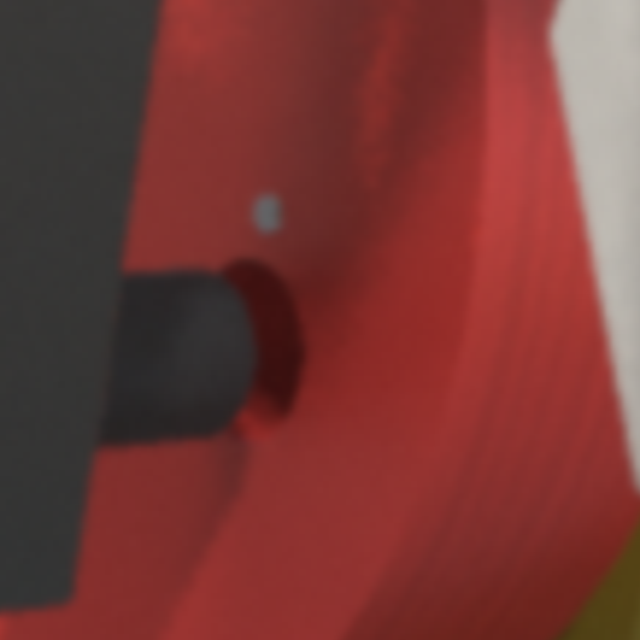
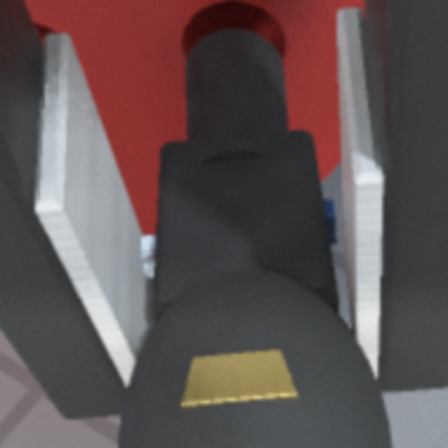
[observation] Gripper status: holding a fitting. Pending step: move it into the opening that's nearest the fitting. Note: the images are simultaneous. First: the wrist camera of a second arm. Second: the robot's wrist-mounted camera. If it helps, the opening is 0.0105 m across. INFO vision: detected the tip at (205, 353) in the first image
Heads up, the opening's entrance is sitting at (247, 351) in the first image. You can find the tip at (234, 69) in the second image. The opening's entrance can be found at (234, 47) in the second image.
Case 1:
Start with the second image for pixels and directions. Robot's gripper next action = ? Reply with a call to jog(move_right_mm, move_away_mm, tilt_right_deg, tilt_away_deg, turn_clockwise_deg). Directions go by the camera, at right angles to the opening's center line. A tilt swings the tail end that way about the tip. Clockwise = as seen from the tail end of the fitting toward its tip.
jog(0.1, 0.0, 0, 0, 0)

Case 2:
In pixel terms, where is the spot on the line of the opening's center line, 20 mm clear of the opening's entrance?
(242, 207)

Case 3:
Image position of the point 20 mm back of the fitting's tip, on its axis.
(244, 233)

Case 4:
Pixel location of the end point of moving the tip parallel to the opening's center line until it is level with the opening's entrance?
(233, 47)

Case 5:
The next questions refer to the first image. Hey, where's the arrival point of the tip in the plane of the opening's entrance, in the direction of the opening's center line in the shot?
(246, 349)

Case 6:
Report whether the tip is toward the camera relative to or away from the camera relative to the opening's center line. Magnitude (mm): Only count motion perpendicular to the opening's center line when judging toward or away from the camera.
0.1 mm away
